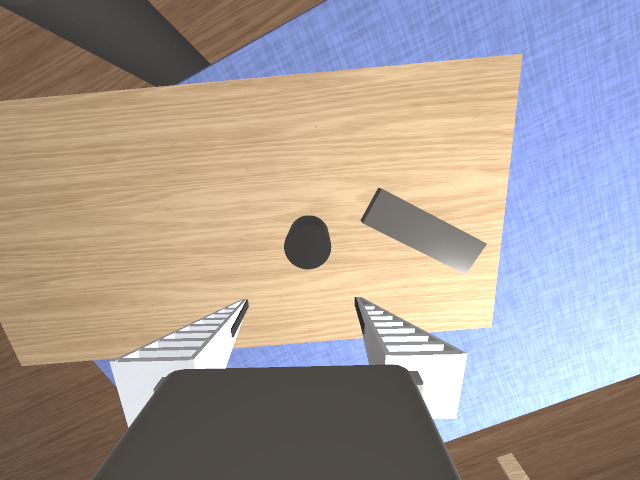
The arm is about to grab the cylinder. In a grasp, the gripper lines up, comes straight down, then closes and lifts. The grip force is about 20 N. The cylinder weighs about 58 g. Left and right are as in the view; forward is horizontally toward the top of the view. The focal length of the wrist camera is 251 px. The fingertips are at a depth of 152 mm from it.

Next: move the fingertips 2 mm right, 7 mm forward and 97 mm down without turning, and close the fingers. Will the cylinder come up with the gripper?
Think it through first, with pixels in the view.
Open fingertips: (276, 245) and (342, 243)
Their height above the table: 28 mm
Way in: clear.
The fingers overlap it by 17 mm from their tips.
Width at the pads: 42 mm
Once gripped, the pads press on it head-on.
Weight: about 58 g
Center of mass: (308, 240), 2 mm horizontally from the middle of where it's gripped
The pads can hold that.
Answer: Yes.

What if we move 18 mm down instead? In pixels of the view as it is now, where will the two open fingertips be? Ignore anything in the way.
(255, 289) and (350, 287)

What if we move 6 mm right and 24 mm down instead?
(266, 285) and (358, 283)
